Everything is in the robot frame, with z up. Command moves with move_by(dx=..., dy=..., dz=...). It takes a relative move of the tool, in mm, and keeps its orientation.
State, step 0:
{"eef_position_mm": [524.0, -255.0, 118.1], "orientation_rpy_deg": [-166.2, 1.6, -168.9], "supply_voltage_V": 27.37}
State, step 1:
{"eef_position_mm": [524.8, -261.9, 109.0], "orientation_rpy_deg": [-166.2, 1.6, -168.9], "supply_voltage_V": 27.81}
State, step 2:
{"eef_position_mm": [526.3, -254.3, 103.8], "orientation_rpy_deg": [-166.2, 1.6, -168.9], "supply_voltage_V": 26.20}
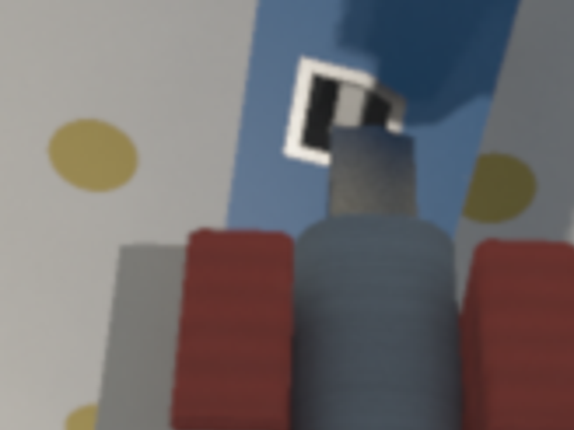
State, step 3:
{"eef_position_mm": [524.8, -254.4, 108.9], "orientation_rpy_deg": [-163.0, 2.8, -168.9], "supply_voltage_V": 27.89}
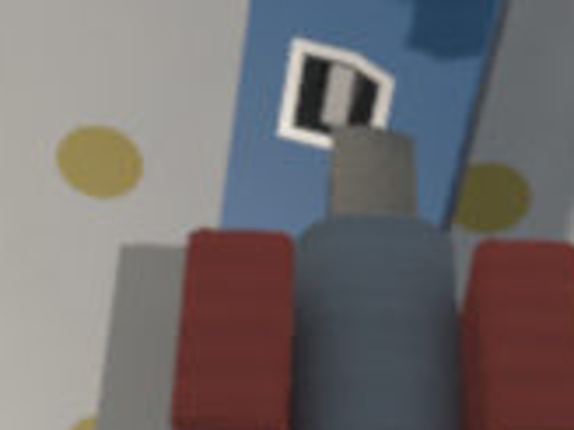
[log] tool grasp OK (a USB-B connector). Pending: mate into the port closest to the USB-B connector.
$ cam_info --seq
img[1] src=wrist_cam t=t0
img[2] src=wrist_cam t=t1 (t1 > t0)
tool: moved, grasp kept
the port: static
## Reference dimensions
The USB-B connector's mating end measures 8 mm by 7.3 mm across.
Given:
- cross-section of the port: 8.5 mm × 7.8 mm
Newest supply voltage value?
27.89 V

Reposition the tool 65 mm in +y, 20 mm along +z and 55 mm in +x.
move_by(dx=55.0, dy=65.0, dz=20.0)
